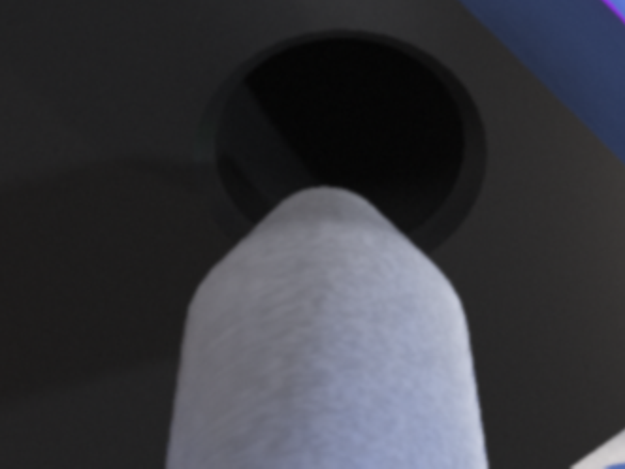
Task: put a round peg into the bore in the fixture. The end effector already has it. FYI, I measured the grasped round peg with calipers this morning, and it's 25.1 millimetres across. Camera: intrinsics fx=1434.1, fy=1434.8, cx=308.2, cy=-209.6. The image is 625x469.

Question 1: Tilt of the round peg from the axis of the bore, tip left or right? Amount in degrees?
Right, 1°

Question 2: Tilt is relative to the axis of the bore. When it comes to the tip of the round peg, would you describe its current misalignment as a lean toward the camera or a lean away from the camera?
Away

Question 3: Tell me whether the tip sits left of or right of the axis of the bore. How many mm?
Left, 2.0 mm

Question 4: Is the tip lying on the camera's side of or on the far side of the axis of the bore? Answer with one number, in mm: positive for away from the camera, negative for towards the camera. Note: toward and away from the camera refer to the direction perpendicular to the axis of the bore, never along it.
5.8

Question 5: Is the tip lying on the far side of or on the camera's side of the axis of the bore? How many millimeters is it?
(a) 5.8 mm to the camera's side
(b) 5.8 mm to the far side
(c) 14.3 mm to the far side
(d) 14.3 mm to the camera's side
b
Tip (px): [324, 240]
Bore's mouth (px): [340, 159]
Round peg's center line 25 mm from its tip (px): [326, 427]
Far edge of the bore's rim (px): [345, 264]
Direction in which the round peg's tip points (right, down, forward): [0.01, -0.31, 0.95]
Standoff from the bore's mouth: 5.0 mm
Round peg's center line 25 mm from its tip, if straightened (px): [332, 434]
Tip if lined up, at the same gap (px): [342, 189]
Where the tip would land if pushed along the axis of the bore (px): [323, 209]
